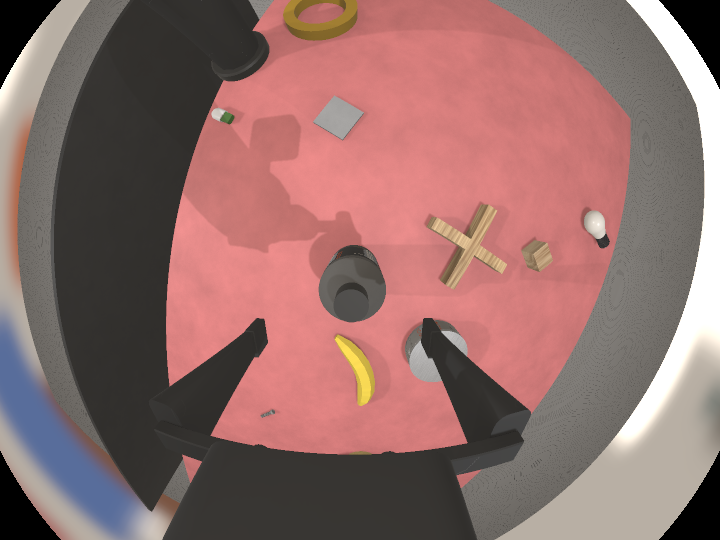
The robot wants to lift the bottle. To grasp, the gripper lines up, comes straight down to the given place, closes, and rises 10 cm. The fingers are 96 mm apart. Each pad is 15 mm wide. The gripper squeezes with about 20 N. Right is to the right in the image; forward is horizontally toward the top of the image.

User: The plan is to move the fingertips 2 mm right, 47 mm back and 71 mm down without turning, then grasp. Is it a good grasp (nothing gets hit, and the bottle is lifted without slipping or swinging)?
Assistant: No.
